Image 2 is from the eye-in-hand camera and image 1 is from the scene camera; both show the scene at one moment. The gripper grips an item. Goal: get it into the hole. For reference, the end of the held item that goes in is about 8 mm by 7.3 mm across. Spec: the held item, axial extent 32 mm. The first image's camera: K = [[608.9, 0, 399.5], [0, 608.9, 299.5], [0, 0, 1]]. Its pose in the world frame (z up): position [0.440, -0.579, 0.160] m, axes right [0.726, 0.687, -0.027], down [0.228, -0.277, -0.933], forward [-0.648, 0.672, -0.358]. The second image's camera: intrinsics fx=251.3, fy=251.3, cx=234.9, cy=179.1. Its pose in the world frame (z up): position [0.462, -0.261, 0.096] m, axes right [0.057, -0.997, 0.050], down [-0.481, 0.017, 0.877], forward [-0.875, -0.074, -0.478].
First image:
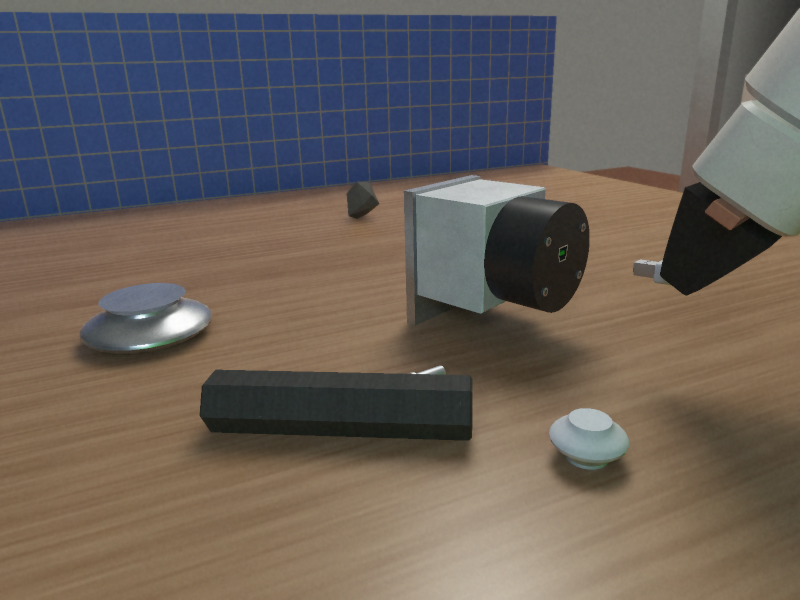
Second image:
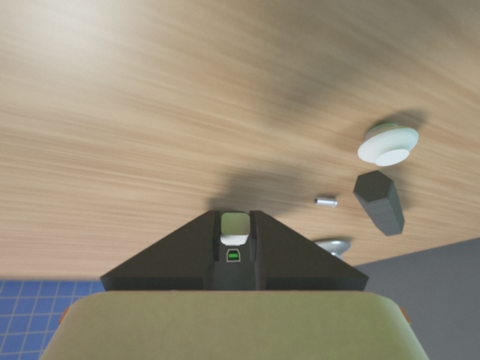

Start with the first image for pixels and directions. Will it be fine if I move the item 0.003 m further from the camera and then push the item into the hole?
Not yet. That move goes the wrong way. Swing the item's tail end 3° toward the bottom of the picture, pivoting on its leading end. Roll it 3° anticlockwise, as seen from its tail end. Shift the item 0.003 m nearer to the camera. Then push it straight in.
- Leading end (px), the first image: (636,267)
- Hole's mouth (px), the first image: (562,253)
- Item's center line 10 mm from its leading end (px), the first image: (655,270)
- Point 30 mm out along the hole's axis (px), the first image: (612,263)
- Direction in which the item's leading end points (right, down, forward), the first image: [-0.73, -0.18, 0.66]
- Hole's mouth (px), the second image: (233,255)
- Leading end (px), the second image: (232,239)
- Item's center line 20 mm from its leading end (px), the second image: (234,230)
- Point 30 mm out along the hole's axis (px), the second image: (235,244)
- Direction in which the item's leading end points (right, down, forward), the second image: [-0.06, 0.44, 0.90]
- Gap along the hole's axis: 0.042 m
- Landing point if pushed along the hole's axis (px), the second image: (229,254)
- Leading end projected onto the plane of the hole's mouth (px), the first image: (565,253)
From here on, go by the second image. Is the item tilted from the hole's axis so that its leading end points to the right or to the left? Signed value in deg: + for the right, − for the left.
0
